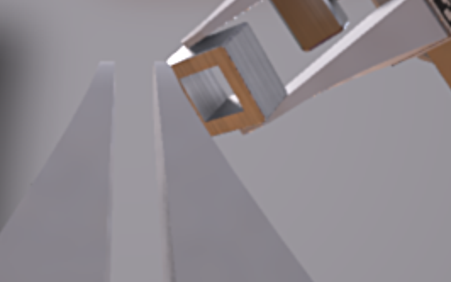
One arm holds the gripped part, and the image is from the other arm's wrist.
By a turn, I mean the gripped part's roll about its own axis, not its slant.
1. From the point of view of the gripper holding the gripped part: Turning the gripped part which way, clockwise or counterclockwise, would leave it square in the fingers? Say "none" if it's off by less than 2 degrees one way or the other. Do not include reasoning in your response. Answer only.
clockwise
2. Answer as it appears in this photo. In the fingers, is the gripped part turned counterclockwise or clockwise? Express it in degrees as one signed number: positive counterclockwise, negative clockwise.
-10
